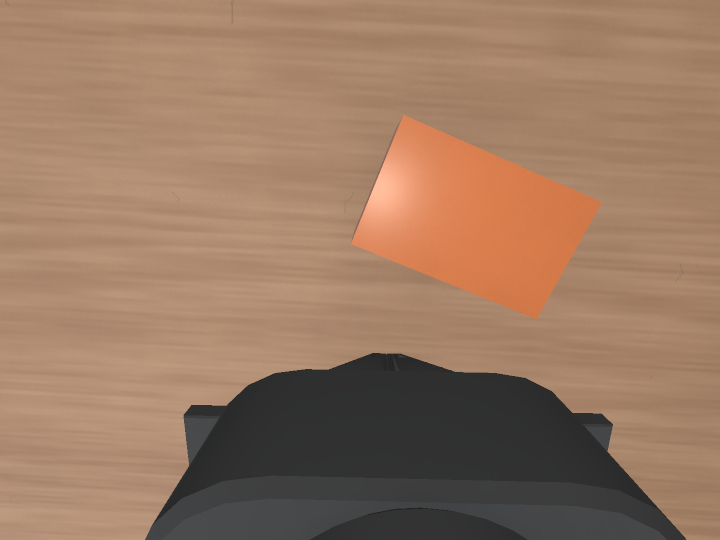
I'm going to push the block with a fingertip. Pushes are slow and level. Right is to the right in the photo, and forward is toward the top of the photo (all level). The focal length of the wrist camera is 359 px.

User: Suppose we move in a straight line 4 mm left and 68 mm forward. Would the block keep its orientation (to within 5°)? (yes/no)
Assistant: no
